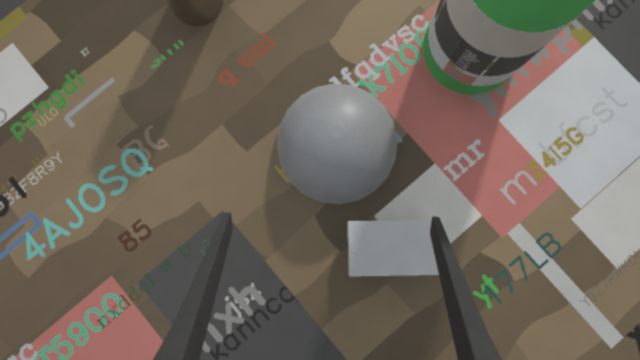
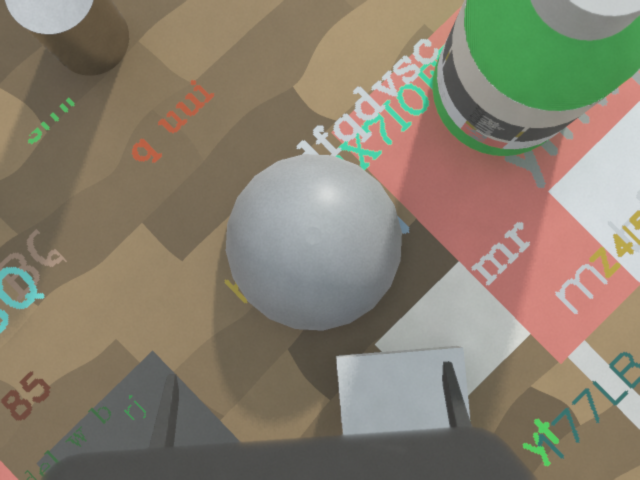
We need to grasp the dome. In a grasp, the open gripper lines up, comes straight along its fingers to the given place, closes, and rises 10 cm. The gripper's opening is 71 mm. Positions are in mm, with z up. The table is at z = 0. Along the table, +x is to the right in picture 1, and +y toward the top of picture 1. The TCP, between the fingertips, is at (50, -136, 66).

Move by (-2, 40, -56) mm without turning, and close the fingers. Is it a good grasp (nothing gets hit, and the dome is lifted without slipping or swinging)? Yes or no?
Yes

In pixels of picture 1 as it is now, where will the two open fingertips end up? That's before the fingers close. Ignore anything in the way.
(251, 139) and (400, 142)

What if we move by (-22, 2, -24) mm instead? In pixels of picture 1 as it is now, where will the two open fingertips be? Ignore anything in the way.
(190, 216) and (365, 219)

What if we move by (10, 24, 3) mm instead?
(259, 153) and (459, 156)

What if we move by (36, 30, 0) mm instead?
(331, 136) and (528, 139)
